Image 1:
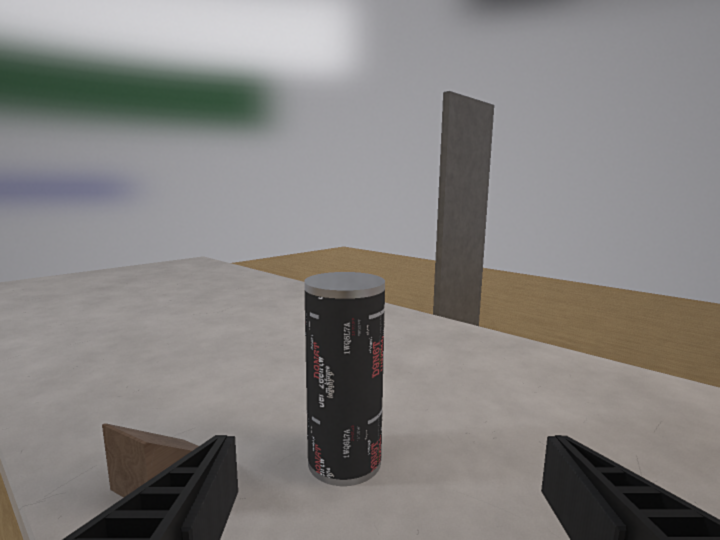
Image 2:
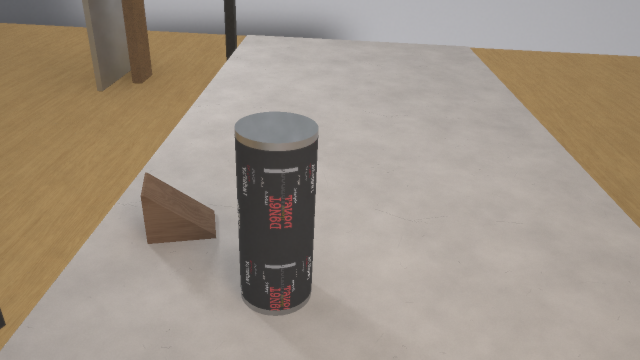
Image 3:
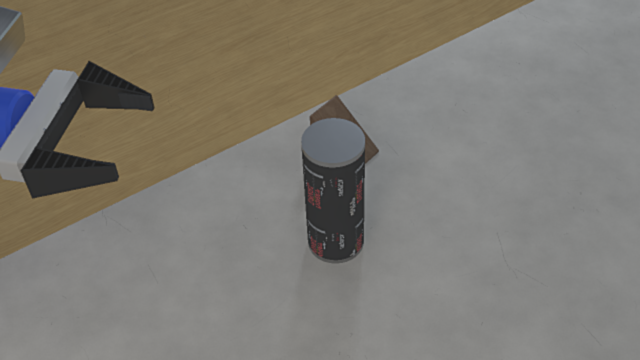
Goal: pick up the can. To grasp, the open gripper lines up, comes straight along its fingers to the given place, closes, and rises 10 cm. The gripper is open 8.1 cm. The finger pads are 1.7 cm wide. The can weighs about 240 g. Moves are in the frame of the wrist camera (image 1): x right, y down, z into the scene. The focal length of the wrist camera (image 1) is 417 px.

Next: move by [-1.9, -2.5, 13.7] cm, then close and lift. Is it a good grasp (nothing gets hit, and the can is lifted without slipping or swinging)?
No.
